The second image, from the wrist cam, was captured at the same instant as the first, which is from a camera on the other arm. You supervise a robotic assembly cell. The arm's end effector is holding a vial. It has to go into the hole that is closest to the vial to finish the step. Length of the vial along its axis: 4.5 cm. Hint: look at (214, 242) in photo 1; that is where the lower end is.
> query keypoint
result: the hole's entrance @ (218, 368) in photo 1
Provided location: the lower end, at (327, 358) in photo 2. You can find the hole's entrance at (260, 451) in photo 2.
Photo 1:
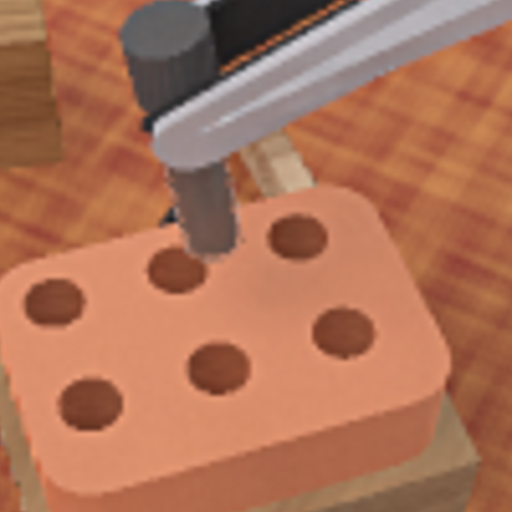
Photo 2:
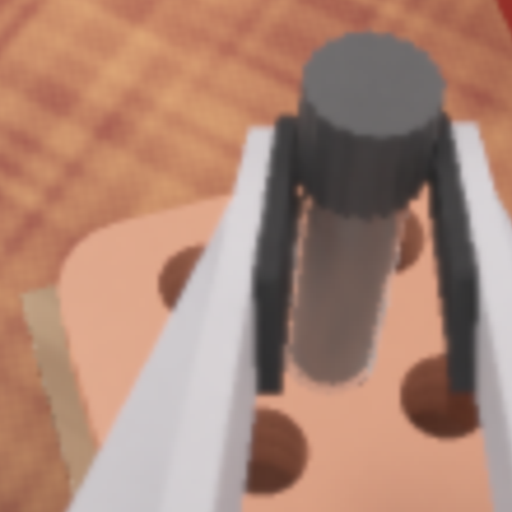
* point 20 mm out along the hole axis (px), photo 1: (217, 301)
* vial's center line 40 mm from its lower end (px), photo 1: (169, 54)
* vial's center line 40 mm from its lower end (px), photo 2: (368, 118)
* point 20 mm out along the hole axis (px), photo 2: (264, 388)
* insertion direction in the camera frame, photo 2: [-0.03, 0.65, 0.76]
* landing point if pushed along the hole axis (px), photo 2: (315, 448)
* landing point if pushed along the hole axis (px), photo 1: (215, 338)

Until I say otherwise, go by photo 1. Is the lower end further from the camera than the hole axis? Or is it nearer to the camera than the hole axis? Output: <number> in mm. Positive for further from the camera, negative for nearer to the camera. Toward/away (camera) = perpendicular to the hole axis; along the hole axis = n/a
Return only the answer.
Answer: +6.7

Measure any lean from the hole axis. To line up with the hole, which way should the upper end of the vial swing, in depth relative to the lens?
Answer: Toward the lens

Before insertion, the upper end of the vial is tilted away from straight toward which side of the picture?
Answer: Left

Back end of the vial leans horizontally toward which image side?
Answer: Left
